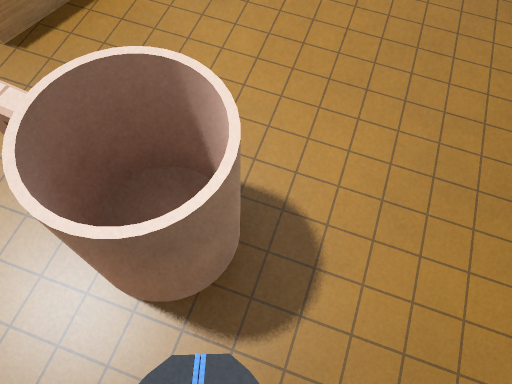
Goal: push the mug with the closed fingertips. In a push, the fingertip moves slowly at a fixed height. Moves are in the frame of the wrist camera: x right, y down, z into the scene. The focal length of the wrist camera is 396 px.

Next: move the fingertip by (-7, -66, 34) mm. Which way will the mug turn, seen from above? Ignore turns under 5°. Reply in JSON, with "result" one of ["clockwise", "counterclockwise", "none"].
{"result": "counterclockwise"}

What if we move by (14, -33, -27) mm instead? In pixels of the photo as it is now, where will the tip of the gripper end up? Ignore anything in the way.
(247, 265)

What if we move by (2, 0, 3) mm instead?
(209, 359)

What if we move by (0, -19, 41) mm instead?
(216, 269)

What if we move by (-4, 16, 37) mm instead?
(204, 362)

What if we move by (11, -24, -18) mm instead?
(236, 298)

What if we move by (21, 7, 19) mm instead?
(270, 358)

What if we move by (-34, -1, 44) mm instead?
(130, 313)
